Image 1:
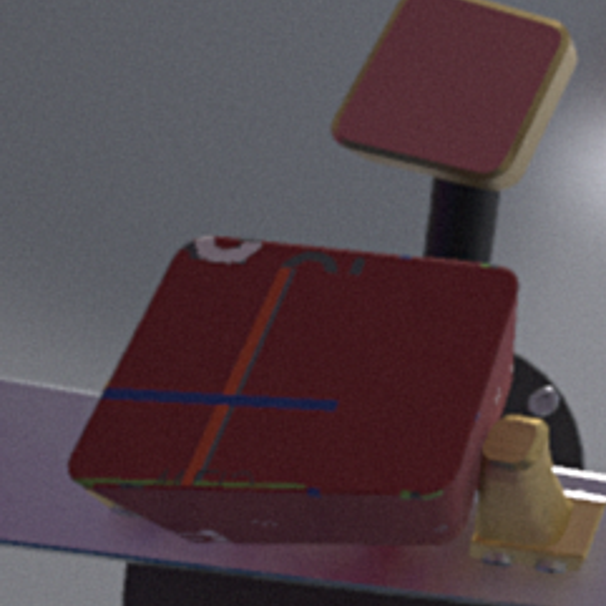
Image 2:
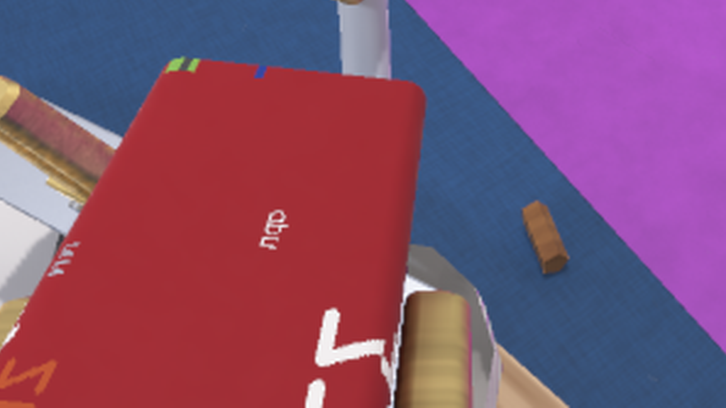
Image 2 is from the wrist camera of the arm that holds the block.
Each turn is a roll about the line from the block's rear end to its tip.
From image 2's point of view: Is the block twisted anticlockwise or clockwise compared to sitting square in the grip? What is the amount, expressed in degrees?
7 deg clockwise

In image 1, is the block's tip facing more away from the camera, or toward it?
toward

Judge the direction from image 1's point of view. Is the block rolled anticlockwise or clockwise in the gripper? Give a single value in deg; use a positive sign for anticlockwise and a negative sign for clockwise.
7

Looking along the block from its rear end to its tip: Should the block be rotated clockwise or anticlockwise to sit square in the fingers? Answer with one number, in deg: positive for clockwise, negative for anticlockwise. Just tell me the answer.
-7
